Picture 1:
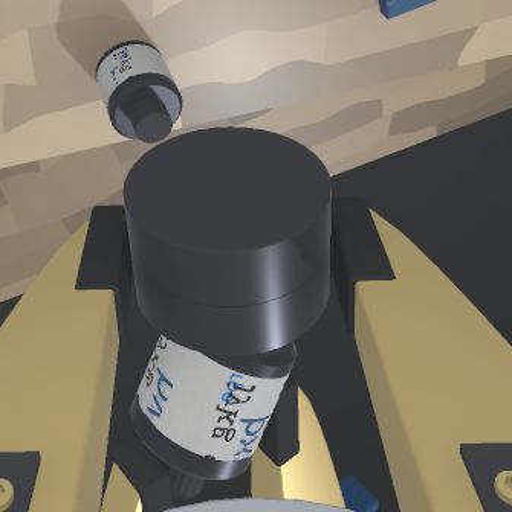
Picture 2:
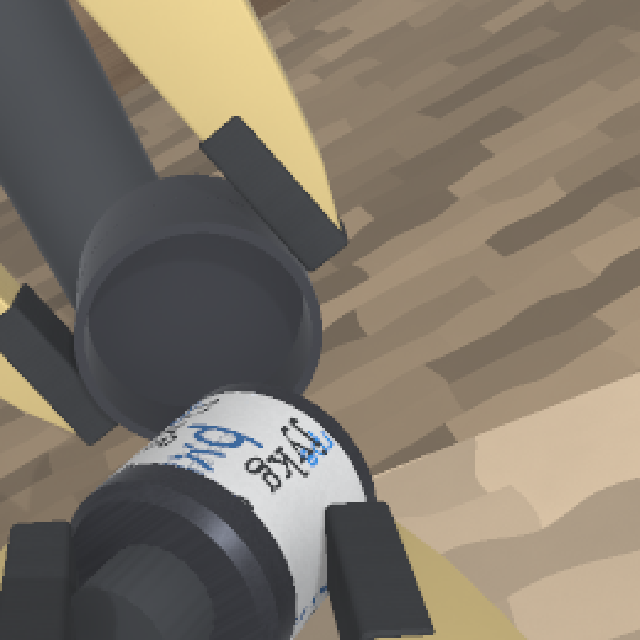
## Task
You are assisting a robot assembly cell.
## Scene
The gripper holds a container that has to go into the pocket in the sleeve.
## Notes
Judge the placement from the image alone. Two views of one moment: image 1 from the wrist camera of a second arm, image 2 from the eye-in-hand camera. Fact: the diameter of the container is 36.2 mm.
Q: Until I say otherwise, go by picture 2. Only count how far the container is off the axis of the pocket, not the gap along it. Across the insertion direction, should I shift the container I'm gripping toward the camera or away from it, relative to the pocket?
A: I should shift it toward the camera.
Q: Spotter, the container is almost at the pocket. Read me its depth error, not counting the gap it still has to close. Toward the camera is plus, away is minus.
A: -13.4 mm
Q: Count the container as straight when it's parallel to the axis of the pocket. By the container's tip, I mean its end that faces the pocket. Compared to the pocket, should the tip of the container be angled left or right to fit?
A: Left.
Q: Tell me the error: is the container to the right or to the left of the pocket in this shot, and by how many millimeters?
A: To the right, 9.9 millimeters
